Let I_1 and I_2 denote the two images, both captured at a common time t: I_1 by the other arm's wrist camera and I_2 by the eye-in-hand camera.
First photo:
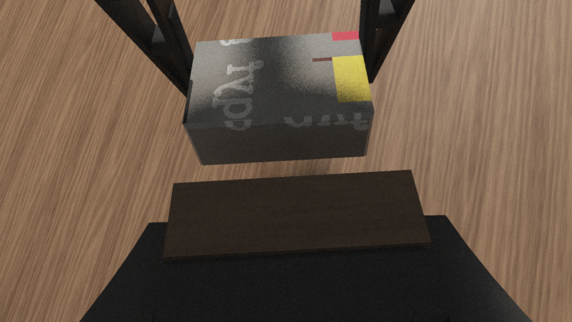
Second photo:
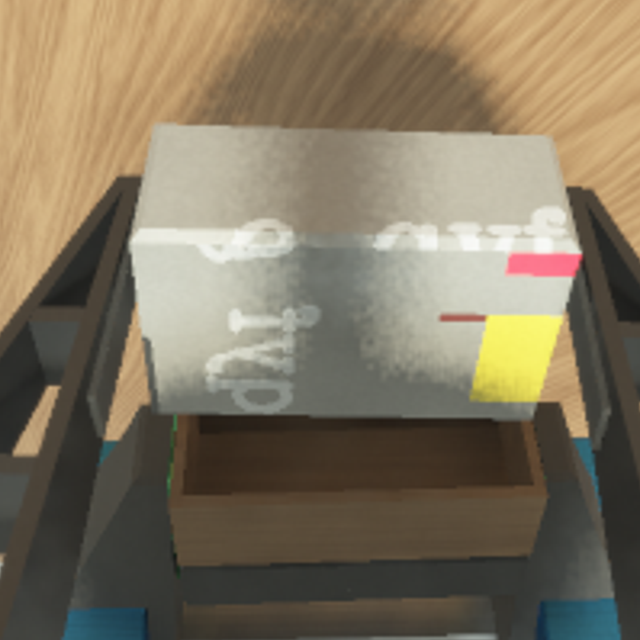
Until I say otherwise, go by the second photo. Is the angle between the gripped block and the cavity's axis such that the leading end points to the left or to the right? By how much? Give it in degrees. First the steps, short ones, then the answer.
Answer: Leading end at (342, 359)
30 mm back along its center line: (355, 193)
If it were straight, that would be at (349, 192)
The difference has a component of 6.7 px to the right
At about 9.24 px/mm, that's 6.7 / 9.24 = 0.7 mm
Its tail end leans asin(0.7 / 30) = 1° that way, so its leading end points to the left
=> 1 degree left
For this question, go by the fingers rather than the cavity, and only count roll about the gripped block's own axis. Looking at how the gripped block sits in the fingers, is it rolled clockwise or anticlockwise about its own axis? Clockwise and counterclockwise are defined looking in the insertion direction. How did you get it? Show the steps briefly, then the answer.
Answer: Across its leading end, its midline runs from (169, 355) to (512, 362)
Square in the fingers, that would run from (170, 350) to (513, 367)
So it's rolled about 2° anticlockwise
=> anticlockwise
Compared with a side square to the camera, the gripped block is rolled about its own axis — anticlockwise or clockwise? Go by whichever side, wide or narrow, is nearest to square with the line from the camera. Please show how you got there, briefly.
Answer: Across its leading end, its midline runs from (169, 355) to (512, 362)
Square to the camera, that would run from (171, 344) to (513, 373)
So it's rolled about 4° anticlockwise
=> anticlockwise
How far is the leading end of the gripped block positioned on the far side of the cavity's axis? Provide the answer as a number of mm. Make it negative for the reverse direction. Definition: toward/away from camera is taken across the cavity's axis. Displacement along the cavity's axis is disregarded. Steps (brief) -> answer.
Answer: The second photo: leading end at (342, 359), cavity at (356, 428)
The first photo: leading end at (280, 143), cavity at (293, 201)
Let g be the gap along the axis, d the offset away from the second photo's camera, and s the offset to the right in the second photo
s ≈ -2.3 mm
In the second photo it looks 8.2 mm out along the axis: 0.53 g + 0.85 d + 0.01 s = 8.2
In the first photo it looks 14.8 mm out along the axis: 0.87 g - 0.48 d + 0.04 s = 14.8
Solving: g = 16.7 mm, d = -0.7 mm
=> -0.7
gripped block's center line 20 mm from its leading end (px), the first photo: (279, 87)
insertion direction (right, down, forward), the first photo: [0.05, 0.82, -0.57]
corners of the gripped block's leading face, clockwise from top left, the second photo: (177, 305), (504, 313), (521, 416), (161, 410)
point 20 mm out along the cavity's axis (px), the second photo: (361, 339)
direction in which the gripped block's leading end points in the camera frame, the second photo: [-0.05, 0.77, 0.64]
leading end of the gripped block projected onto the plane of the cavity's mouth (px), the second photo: (339, 431)
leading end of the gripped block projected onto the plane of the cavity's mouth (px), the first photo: (283, 201)
